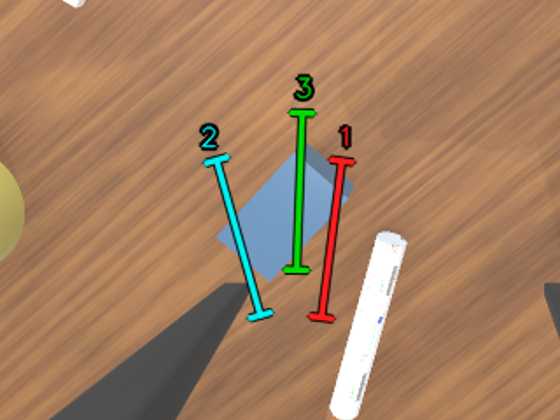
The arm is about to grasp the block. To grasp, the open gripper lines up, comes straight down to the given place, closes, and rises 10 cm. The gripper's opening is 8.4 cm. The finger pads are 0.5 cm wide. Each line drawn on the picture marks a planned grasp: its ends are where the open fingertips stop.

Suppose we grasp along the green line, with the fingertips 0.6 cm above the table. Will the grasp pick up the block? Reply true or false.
true
